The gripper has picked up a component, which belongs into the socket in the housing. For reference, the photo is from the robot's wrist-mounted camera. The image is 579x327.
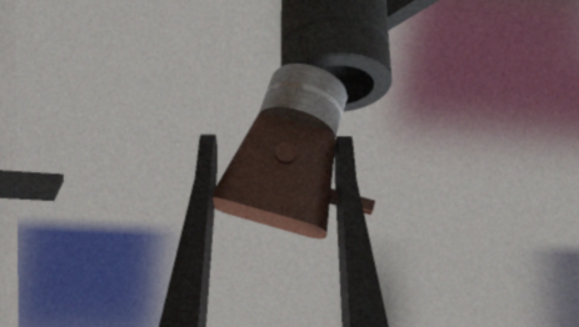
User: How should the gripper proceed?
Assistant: Tilt the component's rear end 16.1° right, pivoting on its tip. Move the component 5.2 mm right and 6.6 mm to the far side. Then slide it straight in.
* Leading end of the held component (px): x=309, y=86
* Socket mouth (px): x=335, y=86
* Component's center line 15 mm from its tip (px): x=288, y=153
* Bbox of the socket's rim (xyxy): [298, 65, 374, 105]
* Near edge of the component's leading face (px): x=308, y=64
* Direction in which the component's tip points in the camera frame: [0.28, -0.88, 0.37]
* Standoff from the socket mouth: 3.7 mm
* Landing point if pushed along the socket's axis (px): x=309, y=69
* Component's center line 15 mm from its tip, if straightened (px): x=310, y=156
